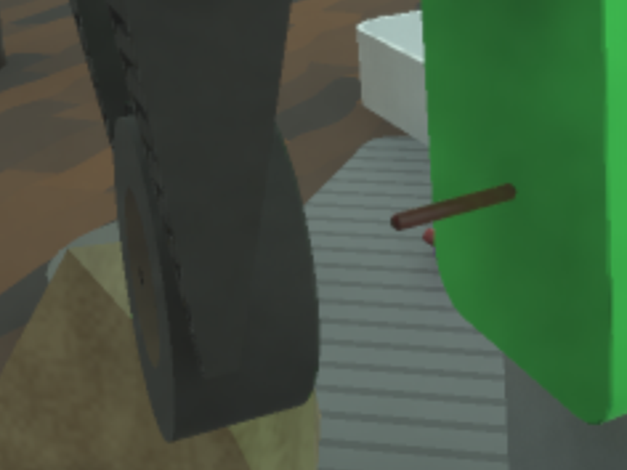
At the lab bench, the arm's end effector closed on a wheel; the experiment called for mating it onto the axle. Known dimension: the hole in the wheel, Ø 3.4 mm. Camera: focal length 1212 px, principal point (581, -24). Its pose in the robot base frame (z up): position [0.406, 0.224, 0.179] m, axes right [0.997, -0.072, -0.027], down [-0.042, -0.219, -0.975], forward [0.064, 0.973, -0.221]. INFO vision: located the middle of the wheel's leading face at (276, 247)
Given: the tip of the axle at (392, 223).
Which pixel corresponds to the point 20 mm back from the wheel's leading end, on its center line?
(147, 275)

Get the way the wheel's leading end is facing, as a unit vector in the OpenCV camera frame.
[0.88, -0.12, 0.46]

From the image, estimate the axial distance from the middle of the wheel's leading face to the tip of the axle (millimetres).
19 mm

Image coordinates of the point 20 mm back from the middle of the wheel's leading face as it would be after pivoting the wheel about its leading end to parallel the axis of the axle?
(149, 281)

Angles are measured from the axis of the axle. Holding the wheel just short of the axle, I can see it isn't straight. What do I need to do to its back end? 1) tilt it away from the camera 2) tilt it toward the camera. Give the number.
2

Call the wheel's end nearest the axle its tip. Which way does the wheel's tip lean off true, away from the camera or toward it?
Toward

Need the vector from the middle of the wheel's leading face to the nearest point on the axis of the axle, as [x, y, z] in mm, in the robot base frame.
[1.9, -3.4, 0.6]

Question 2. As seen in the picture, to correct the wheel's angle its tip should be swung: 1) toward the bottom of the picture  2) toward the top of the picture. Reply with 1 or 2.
2

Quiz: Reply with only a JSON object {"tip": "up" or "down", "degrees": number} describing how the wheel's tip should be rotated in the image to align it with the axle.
{"tip": "up", "degrees": 3}

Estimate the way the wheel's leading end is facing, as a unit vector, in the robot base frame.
[0.91, 0.41, -0.01]

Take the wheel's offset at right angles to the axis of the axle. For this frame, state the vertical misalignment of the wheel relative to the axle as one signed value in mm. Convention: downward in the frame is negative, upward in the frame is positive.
+1 mm

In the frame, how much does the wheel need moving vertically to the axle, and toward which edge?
1 mm, toward the bottom edge

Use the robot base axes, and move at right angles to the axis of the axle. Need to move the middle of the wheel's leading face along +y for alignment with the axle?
no

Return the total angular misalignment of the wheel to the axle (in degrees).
4 degrees
